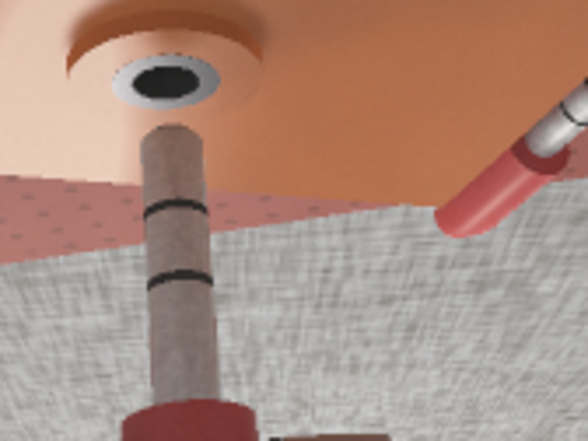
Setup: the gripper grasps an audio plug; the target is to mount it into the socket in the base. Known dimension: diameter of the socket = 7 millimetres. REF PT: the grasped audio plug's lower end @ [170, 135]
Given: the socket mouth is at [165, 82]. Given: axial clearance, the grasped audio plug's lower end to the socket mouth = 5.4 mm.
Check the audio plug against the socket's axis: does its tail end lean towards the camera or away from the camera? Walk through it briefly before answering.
Leading end at [170, 135]
30 mm back along its center line: [188, 422]
If it were straight, that would be at [187, 428]
The difference has a component of 5.3 px towards the camera
At about 2.89 px/mm, that's 5.3 / 2.89 = 1.8 mm
Its tail end leans asin(1.8 / 30) = 3° that way, so its leading end points away from the camera
Answer: towards
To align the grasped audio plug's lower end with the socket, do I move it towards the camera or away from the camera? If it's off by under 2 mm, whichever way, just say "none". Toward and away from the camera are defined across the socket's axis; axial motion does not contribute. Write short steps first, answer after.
Leading end at [170, 135], socket at [165, 82]
Gap along the axis ≈ 5.4 mm
Pushed straight in, it lands at [168, 89]
Its miss has a component of 6.5 px away from the camera
Scale that way ≈ 4.83 px/mm
Offset = 6.5 / 4.83 = 1.3 mm
Answer: none
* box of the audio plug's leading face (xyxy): [149, 124, 192, 146]
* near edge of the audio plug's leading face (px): [170, 124]
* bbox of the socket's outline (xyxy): [132, 65, 199, 99]
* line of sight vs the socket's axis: 60 degrees
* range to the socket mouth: 12.9 cm
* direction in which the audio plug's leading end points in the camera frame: [-0.08, -0.85, 0.52]
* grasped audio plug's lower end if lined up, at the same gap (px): [168, 129]
